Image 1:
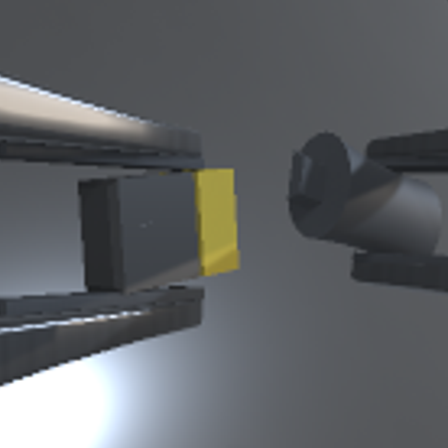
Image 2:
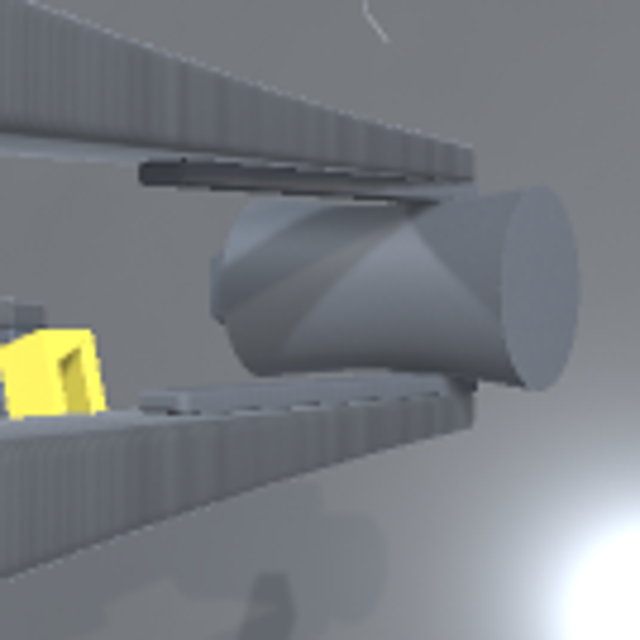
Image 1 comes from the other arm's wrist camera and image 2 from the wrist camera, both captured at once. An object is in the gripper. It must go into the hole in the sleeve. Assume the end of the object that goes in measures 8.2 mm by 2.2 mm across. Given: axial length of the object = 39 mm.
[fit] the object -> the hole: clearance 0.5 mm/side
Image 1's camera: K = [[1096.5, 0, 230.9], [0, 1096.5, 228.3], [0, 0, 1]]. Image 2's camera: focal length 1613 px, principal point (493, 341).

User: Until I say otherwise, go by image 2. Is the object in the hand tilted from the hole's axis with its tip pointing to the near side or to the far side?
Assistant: Far side
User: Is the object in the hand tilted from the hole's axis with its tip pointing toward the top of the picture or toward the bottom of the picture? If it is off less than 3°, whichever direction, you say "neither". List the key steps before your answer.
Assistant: Tip at (217, 287)
30 mm back along its center line: (454, 288)
If it were straight, that would be at (445, 187)
The difference has a component of 96.3 px toward the bottom of the picture
At about 11.44 px/mm, that's 96.3 / 11.44 = 8.4 mm
Its tail end leans asin(8.4 / 30) = 16° that way, so its tip points toward the top of the picture
So: Up
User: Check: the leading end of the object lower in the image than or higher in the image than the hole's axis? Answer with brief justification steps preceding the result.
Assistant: Tip at (217, 287), hole at (77, 391)
Gap along the axis ≈ 22.2 mm
Pushed straight in, it lands at (77, 348)
Its miss has a component of 39.4 px toward the top of the picture
Scale that way ≈ 9.46 px/mm
Offset = 39.4 / 9.46 = 4.2 mm
So: Higher
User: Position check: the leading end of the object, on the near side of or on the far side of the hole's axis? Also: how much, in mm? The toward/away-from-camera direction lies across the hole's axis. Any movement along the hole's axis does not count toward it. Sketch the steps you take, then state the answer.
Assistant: Image 2: tip at (217, 287), hole at (77, 391)
Image 1: tip at (296, 174), hole at (216, 218)
Let g be the gap along the axis, d the offset away from image 2's camera, and s the offset downward in image 2
s ≈ -4.2 mm
In image 2 it looks 16.2 mm out along the axis: 0.65 g + 0.76 d + 0.01 s = 16.2
In image 1 it looks 13.1 mm out along the axis: 0.61 g - 0.73 d - 0.32 s = 13.1
Solving: g = 22.2 mm, d = 2.4 mm
So: Far side, 2.4 mm
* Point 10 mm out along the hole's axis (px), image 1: (258, 212)
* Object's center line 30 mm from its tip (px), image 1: (388, 215)
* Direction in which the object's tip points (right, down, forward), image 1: [-0.58, -0.20, -0.79]
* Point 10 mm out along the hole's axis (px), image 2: (138, 366)
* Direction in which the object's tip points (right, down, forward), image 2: [-0.80, -0.02, 0.60]
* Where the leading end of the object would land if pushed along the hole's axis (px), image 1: (208, 184)
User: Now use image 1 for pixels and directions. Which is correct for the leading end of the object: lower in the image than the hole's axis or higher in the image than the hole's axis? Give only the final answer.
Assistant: Higher
